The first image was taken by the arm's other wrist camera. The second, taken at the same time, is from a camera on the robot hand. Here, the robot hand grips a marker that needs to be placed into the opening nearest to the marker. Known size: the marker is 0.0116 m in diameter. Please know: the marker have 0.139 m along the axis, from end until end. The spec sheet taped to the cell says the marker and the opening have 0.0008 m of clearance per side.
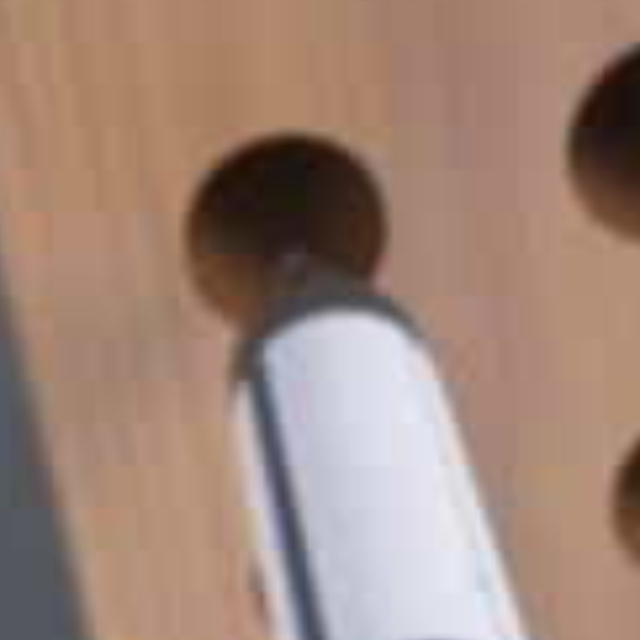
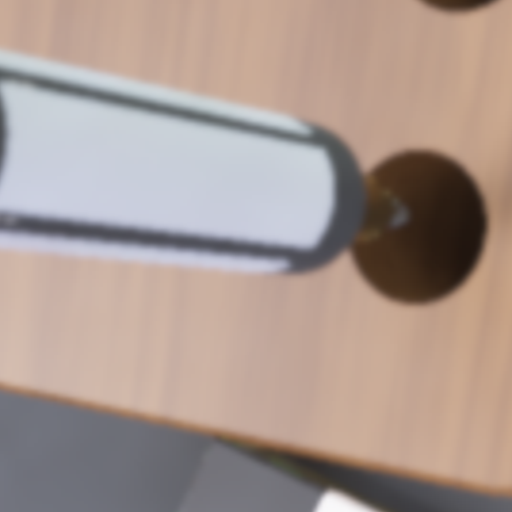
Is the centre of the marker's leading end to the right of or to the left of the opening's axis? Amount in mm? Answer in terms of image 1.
Right, 0.3 mm

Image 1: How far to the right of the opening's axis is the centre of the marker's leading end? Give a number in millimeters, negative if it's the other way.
0.3

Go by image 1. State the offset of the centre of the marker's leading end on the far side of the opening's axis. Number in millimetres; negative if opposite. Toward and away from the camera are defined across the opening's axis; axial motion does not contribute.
0.8

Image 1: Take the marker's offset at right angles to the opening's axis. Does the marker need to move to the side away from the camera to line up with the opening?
No
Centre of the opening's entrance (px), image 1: (284, 236)
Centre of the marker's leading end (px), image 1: (296, 260)
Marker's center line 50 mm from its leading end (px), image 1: (389, 615)
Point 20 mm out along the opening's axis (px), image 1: (315, 356)
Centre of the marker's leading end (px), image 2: (401, 215)
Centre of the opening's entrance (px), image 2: (416, 227)
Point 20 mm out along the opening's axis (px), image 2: (306, 210)
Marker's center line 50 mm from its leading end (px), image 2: (64, 160)
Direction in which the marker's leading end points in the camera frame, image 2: [0.42, -0.02, 0.91]
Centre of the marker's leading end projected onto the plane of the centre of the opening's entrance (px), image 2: (414, 217)
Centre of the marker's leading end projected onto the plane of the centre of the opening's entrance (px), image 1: (292, 246)

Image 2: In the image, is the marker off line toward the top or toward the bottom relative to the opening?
Toward the top

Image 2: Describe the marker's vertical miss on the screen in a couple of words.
Too far up
